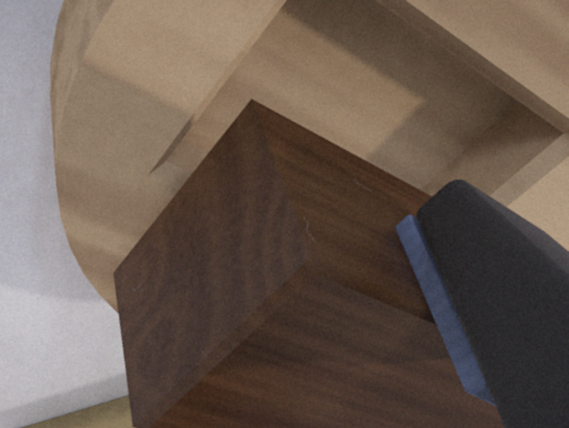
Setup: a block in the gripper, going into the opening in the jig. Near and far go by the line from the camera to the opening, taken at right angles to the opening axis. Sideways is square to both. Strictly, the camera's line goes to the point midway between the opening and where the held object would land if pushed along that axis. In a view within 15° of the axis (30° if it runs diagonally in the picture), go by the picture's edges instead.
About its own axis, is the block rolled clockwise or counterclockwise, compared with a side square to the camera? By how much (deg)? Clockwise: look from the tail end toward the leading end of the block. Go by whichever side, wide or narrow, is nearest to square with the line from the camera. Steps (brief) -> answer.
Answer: Across its leading end, its midline runs from (253, 313) to (392, 180)
Square to the camera, that would run from (223, 289) to (418, 212)
So it's rolled about 32° counterclockwise
=> 32° counterclockwise
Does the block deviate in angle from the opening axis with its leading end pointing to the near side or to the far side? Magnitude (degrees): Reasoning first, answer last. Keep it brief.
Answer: If it were straight, the block would be seen about 48° from end-on
It's seen about 48° from end-on
Its tail end leans 48 - 48 = 0°
=> 0°
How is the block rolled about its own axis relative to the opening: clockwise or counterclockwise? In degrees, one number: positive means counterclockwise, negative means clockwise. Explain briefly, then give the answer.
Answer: Across its leading end, its midline runs from (253, 313) to (392, 180)
Matched to the opening, that would run from (252, 313) to (393, 180)
So it's rolled about 0°
=> 0
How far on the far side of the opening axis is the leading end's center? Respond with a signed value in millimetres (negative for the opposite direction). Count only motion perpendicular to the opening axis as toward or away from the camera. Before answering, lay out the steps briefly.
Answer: Leading end at (316, 252), opening at (372, 155)
Gap along the axis ≈ 10.5 mm
Pushed straight in, it lands at (295, 201)
Its miss has a component of 6.0 px to the far side
Scale that way ≈ 5.35 px/mm
Offset = 6.0 / 5.35 = 1.1 mm
=> 1.1
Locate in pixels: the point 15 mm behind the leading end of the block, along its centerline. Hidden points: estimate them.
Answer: (351, 341)
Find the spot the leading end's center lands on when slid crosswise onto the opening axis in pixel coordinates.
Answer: (400, 206)
